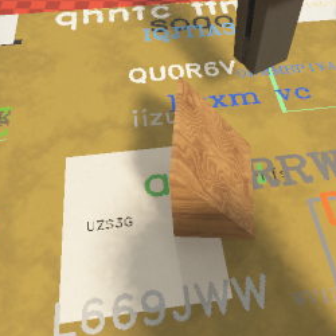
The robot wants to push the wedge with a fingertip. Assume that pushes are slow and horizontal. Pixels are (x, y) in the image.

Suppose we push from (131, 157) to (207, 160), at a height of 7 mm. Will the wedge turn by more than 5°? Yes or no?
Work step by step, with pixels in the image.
In the image, it goes mostly right.
The center of mass is at (204, 169). Projected to the push's height, it's at (204, 181).
The push's line passes above the center of mass.
Pushing right, above the center of mass, turns it clockwise.
Answer: Yes
